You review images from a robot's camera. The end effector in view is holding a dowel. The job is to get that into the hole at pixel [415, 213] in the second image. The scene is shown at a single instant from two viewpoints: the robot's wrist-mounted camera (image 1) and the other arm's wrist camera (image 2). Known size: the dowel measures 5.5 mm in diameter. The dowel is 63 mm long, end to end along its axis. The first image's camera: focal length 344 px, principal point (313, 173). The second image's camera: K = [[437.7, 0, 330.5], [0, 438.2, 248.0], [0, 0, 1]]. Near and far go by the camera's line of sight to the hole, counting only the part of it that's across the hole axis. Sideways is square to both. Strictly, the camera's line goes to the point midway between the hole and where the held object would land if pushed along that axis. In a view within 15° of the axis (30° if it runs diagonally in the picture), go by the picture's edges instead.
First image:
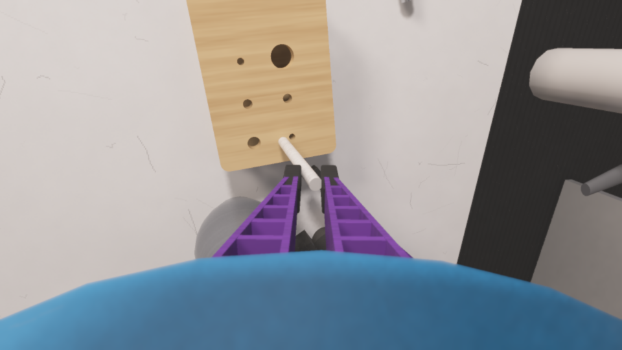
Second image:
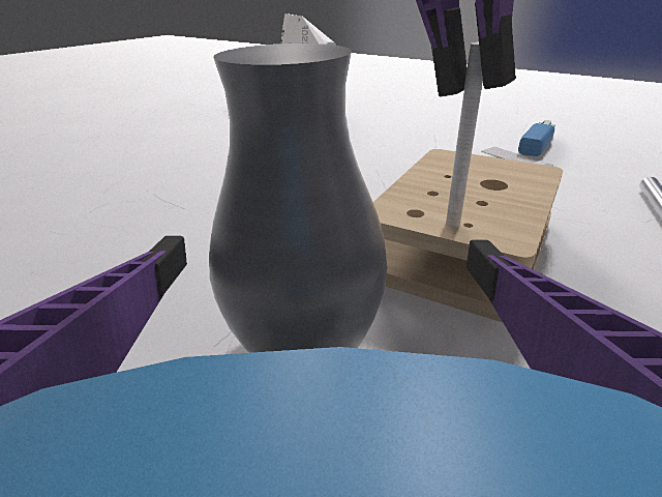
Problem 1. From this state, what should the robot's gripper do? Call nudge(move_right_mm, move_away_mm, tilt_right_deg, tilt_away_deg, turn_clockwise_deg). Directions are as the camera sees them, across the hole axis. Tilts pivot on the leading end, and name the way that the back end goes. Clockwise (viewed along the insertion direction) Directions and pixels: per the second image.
nudge(-14.7, 6.2, 0, 1, 0)
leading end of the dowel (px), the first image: (283, 141)
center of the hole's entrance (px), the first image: (254, 143)
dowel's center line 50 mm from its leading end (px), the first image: (307, 172)
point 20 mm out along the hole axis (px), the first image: (258, 153)
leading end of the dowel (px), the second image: (452, 223)
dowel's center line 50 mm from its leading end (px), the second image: (473, 88)
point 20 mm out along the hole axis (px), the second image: (419, 166)
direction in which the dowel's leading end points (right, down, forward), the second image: [0.02, 0.84, 0.54]
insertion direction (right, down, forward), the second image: [0.02, 0.85, 0.53]
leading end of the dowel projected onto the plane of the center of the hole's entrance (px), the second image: (452, 224)
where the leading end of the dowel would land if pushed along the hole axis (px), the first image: (283, 141)

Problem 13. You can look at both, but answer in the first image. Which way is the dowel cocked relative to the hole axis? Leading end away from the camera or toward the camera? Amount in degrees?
toward, 1 degree
